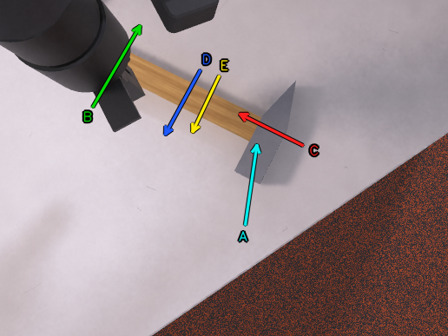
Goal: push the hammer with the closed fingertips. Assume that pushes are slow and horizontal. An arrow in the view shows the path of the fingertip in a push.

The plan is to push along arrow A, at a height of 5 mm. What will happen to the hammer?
It slides along with almost no turn.
